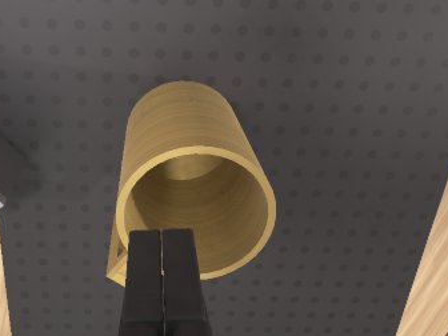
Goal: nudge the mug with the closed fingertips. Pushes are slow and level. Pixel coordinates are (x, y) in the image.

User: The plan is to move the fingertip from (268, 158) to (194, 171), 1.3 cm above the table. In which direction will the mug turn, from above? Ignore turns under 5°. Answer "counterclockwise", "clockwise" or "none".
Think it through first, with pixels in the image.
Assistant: In the image, it goes mostly left.
The center of mass is at (179, 170). Projected to the push's height, it's at (177, 149).
The push's line passes below the center of mass.
Pushing left, below the center of mass, turns it clockwise.
Answer: clockwise
